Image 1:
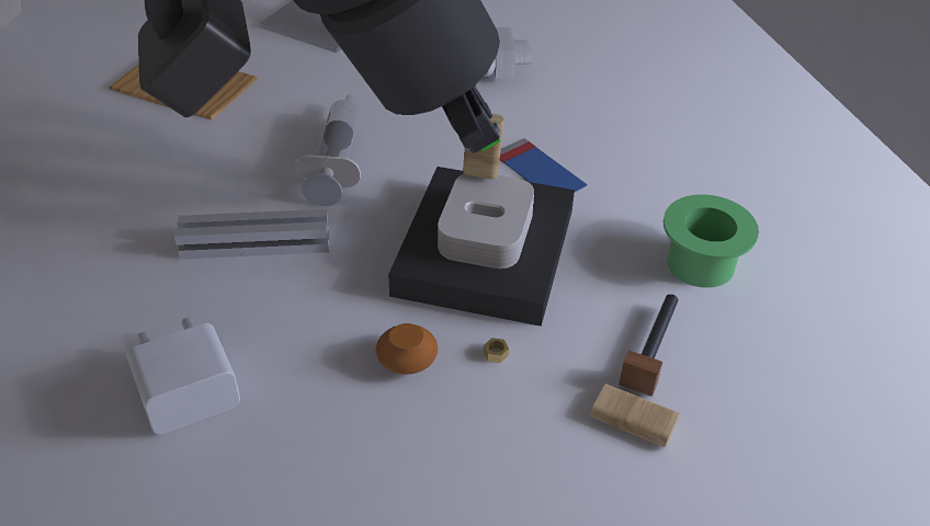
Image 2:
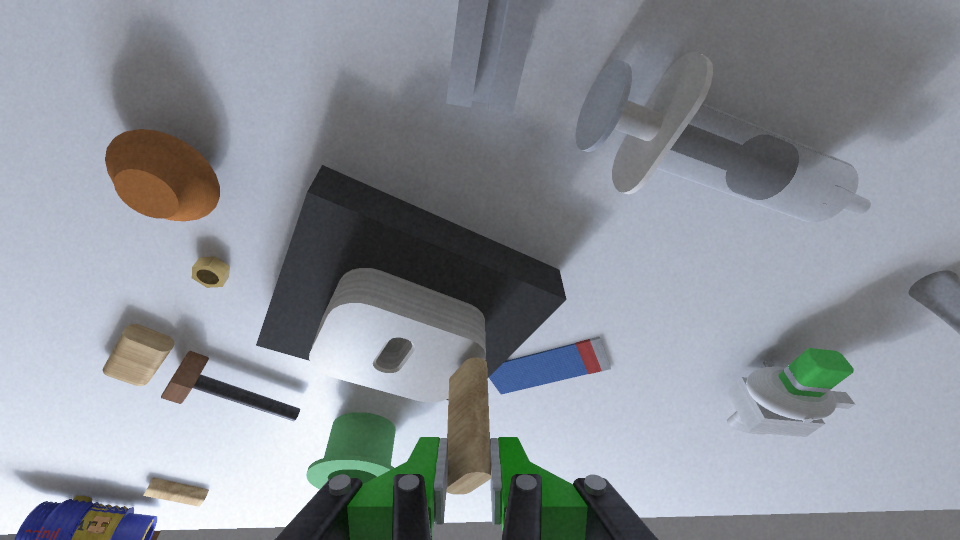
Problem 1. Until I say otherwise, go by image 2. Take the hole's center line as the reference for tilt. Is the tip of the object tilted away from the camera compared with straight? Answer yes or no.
no
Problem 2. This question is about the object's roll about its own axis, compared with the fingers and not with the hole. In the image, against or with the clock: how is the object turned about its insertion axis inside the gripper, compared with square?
with the clock
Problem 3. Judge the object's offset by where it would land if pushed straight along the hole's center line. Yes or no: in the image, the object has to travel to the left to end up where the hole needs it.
Yes
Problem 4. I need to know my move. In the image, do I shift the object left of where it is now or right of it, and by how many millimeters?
Left of it, 23.3 mm
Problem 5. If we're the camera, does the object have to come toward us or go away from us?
toward us
